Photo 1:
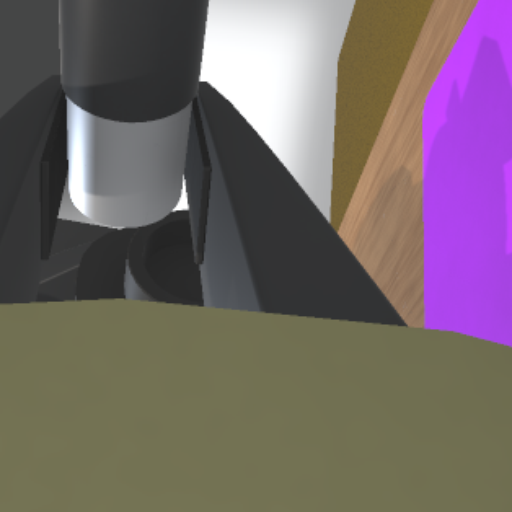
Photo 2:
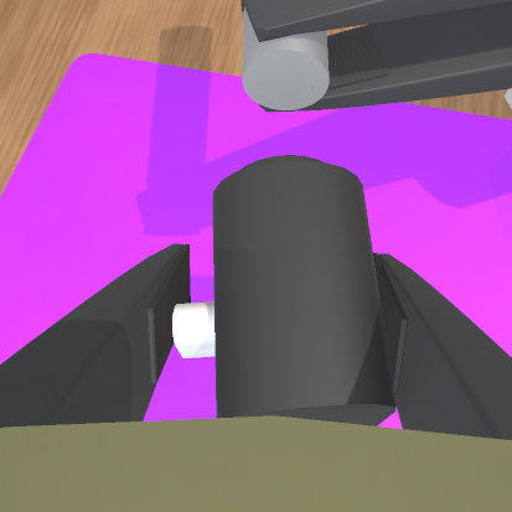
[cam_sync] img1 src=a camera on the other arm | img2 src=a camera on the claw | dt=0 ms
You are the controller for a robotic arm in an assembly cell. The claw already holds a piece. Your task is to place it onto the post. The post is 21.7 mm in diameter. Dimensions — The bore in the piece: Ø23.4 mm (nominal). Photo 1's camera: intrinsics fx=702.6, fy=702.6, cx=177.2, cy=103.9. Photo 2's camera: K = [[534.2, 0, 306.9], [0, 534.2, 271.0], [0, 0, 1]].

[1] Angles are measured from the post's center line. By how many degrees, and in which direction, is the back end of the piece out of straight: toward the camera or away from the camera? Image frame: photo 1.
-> 4°, toward the camera
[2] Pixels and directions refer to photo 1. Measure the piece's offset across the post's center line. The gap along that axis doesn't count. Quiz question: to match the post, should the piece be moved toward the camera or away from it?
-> Toward it
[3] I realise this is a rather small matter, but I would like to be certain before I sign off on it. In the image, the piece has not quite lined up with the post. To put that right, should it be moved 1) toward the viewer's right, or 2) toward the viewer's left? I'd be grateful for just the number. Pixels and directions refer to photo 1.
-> 2
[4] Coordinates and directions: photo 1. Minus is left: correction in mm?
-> -15.9 mm
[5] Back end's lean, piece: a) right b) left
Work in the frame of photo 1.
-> b
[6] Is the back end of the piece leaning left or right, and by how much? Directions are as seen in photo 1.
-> Left, 2°
